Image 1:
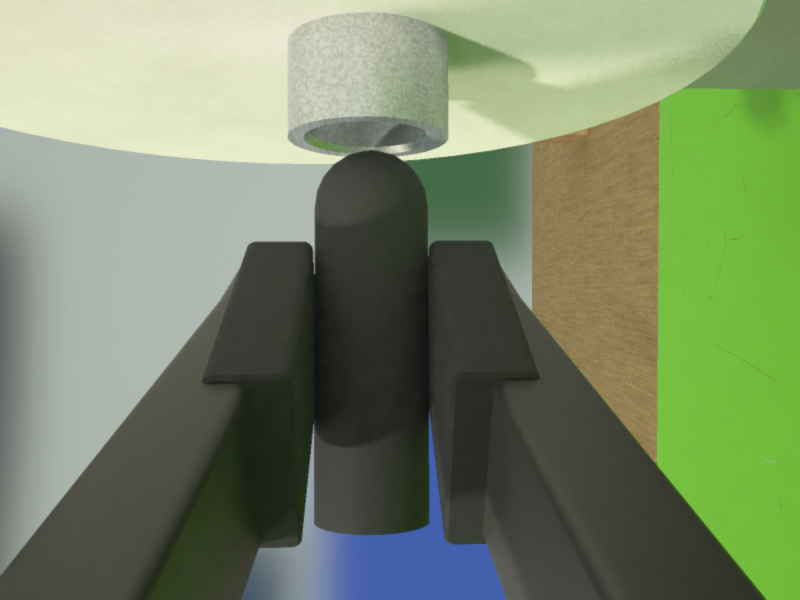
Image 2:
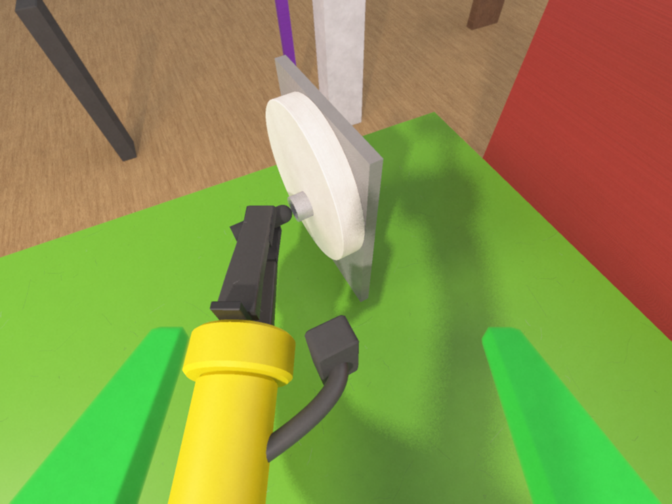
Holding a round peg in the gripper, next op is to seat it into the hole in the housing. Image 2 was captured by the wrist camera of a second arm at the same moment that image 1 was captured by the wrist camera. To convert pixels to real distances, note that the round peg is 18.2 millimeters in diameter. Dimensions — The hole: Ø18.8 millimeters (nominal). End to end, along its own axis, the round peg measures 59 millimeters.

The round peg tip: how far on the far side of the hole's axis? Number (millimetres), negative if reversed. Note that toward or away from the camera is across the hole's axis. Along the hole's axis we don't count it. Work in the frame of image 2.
0.8
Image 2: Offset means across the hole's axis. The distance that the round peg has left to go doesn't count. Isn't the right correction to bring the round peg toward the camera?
Yes
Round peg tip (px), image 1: [371, 152]
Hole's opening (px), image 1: [368, 139]
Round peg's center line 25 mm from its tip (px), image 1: [371, 307]
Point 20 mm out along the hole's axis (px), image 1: [368, 262]
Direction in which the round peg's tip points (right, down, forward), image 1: [0.00, -1.00, 0.05]
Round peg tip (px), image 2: [291, 210]
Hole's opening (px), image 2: [293, 209]
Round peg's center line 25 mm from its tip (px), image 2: [267, 220]
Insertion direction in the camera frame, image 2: [0.87, -0.43, 0.24]
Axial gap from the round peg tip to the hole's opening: 2.1 mm
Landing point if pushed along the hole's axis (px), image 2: [293, 209]
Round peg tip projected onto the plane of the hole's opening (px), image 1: [371, 140]
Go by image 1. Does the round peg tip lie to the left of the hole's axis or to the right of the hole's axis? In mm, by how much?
Right, 0.5 mm
